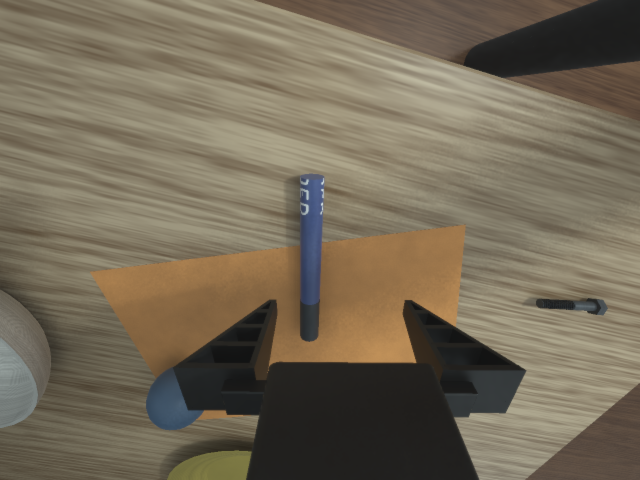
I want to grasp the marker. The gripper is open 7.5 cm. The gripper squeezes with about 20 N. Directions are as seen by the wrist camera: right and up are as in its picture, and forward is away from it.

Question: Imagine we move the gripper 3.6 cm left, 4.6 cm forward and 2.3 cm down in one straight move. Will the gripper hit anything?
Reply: No.
